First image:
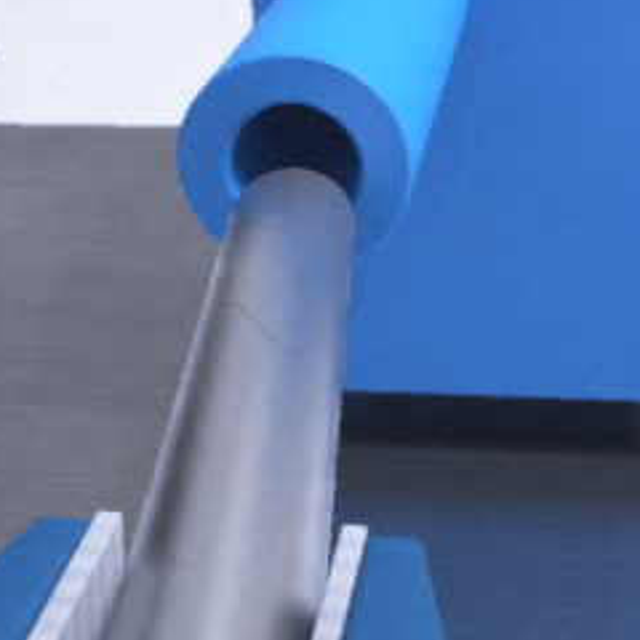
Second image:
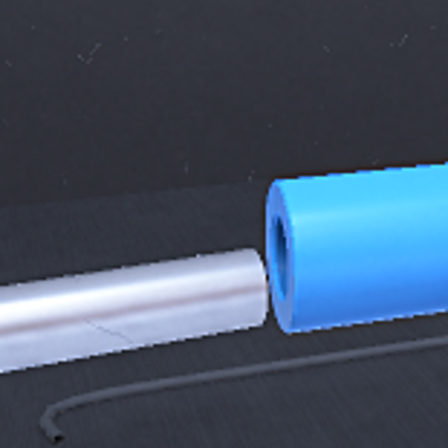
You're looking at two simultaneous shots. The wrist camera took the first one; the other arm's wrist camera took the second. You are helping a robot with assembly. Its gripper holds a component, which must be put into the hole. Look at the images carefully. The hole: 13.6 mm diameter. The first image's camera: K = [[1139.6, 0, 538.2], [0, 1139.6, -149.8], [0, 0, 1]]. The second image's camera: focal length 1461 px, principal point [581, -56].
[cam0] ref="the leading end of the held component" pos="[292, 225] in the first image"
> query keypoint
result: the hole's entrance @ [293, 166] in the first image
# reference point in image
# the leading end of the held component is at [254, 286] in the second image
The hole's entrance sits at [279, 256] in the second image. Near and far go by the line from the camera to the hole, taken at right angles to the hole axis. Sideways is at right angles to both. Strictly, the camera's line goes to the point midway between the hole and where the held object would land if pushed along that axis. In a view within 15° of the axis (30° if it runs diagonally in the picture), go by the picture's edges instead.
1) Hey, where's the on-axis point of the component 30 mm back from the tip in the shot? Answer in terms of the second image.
[68, 317]
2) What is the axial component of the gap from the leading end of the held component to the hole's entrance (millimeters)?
4.3 mm
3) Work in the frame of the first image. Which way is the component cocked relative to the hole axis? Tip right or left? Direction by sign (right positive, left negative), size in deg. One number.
-7.8
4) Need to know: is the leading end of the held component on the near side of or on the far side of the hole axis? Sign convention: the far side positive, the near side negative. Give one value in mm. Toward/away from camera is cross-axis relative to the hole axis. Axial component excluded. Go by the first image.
+3.5
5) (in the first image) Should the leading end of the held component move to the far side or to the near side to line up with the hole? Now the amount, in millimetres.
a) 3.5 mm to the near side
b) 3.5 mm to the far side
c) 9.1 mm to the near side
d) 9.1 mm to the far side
a
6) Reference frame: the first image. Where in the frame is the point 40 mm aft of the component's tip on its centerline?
[237, 521]
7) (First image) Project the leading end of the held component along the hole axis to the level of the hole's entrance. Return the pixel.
[302, 204]
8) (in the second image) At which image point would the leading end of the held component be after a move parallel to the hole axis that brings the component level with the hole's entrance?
[280, 283]
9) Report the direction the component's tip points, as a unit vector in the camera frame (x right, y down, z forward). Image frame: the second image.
[0.85, -0.04, 0.53]
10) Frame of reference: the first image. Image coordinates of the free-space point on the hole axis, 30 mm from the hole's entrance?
[198, 341]
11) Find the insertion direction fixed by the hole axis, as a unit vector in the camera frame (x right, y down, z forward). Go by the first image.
[0.04, -0.19, 0.98]
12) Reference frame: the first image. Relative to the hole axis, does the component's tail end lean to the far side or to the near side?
Near side
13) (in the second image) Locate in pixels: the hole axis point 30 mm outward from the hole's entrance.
[91, 279]
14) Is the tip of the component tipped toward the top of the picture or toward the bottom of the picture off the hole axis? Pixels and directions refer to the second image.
Up
